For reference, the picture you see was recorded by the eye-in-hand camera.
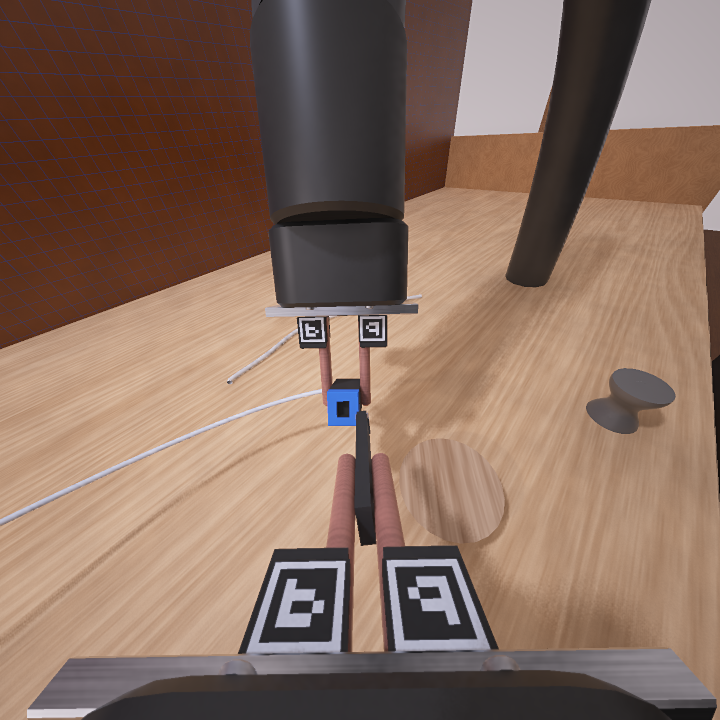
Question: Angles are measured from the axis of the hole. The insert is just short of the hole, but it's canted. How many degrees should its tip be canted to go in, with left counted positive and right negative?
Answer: -4°

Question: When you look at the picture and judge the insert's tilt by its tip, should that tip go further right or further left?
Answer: The tip should go further right.

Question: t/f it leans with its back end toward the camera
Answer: false

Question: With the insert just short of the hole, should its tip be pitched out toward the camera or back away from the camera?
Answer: Back away from the camera

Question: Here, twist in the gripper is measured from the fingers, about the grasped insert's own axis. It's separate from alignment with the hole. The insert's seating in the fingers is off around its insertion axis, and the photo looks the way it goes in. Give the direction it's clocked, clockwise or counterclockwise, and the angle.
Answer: counterclockwise, 6°

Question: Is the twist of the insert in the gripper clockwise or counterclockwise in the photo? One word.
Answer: counterclockwise

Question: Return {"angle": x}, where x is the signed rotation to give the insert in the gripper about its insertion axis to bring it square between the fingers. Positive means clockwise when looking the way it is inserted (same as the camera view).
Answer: {"angle": 6}

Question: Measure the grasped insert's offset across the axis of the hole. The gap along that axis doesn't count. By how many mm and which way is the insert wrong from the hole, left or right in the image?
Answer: 12.7 mm right

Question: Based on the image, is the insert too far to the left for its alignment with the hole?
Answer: No

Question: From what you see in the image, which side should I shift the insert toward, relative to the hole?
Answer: The left

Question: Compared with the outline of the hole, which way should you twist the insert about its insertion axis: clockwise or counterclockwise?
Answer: Twist it clockwise.

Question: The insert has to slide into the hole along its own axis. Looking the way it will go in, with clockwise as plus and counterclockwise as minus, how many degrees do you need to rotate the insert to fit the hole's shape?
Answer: +6°
